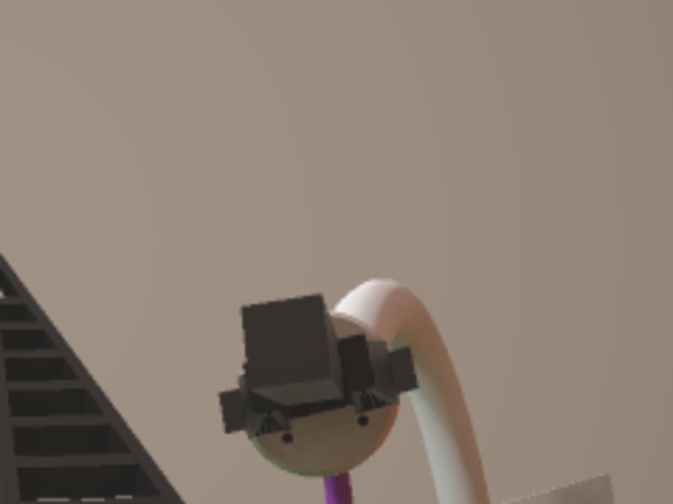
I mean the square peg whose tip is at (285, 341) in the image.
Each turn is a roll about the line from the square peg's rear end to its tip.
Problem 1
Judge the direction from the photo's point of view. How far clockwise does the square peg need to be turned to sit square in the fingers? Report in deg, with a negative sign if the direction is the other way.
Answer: -6

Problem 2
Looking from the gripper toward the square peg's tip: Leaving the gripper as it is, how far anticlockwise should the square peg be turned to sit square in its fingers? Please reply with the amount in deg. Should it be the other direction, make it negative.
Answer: -6

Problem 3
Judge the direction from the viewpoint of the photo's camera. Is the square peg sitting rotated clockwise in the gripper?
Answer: yes
